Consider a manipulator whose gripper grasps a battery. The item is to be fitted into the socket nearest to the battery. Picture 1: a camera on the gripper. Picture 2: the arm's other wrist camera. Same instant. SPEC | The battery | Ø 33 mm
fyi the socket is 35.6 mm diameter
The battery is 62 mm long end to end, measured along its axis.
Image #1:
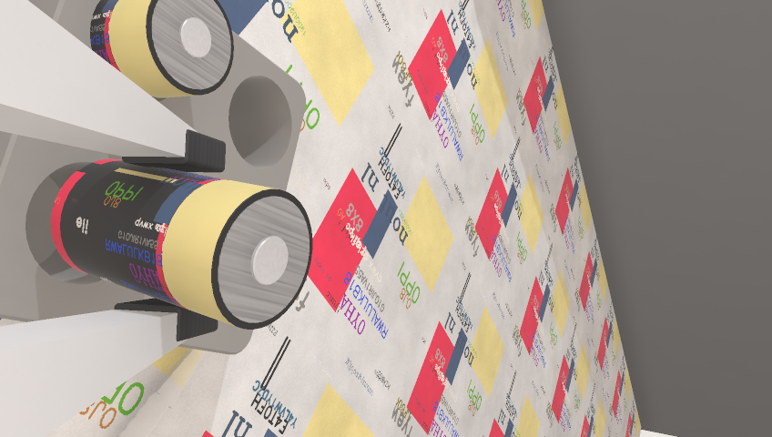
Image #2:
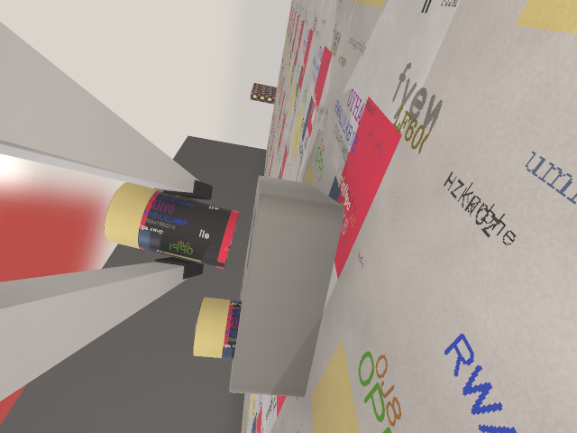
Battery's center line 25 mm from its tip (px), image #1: [166, 232]
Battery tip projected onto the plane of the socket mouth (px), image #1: [85, 215]
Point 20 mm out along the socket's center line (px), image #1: [132, 226]
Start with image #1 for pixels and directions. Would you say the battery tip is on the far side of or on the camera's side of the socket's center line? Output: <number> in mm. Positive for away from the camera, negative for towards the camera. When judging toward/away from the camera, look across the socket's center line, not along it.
-0.7
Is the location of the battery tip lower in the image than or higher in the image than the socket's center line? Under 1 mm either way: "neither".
Higher
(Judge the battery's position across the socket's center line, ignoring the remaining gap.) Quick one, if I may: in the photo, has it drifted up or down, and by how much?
Up, 2.2 mm
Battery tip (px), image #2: [232, 240]
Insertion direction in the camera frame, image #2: [0.98, 0.15, 0.13]
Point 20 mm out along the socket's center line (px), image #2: [215, 234]
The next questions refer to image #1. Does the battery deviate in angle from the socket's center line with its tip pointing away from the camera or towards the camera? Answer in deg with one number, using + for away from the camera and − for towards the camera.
1
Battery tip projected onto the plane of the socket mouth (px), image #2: [250, 242]
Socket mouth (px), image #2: [251, 239]
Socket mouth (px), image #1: [87, 223]
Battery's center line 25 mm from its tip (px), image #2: [188, 229]
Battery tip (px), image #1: [107, 217]
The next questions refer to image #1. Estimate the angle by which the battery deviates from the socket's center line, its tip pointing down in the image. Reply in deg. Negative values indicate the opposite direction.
-7
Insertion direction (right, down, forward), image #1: [-0.86, -0.04, 0.51]
